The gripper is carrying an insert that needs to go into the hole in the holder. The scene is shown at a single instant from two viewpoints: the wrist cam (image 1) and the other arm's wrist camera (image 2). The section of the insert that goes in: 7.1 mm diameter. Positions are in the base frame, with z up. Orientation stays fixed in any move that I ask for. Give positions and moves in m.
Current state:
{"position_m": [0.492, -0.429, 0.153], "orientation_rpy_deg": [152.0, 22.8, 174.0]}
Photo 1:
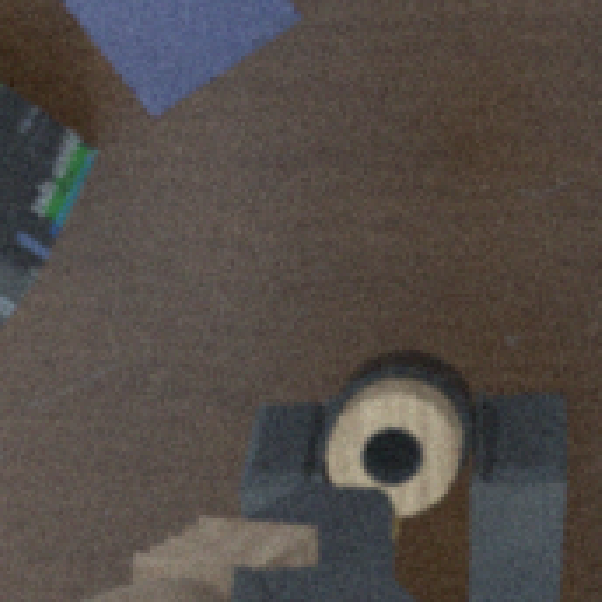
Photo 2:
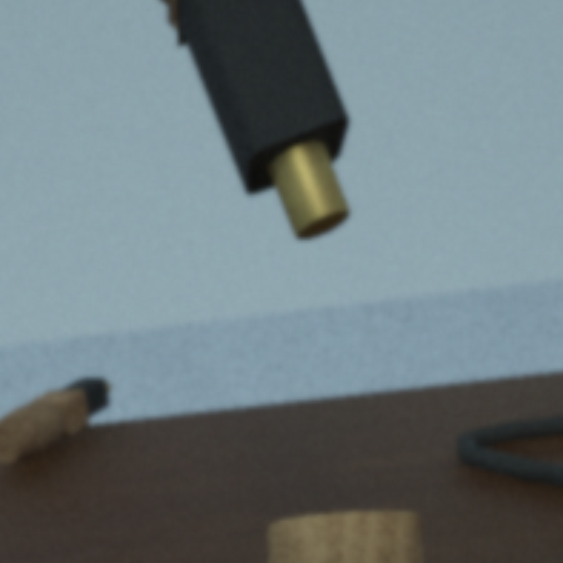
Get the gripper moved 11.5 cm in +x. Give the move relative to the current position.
[0.115, 0.000, 0.000]
